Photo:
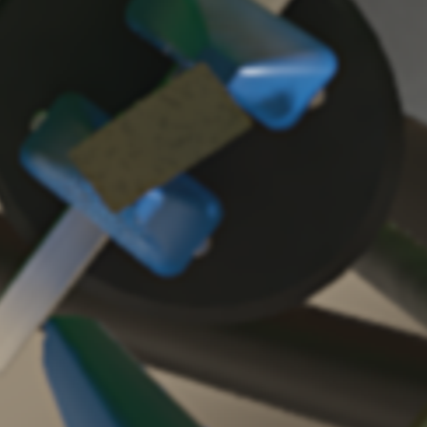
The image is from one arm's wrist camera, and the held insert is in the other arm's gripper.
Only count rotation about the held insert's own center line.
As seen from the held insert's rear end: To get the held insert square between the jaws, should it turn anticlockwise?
No
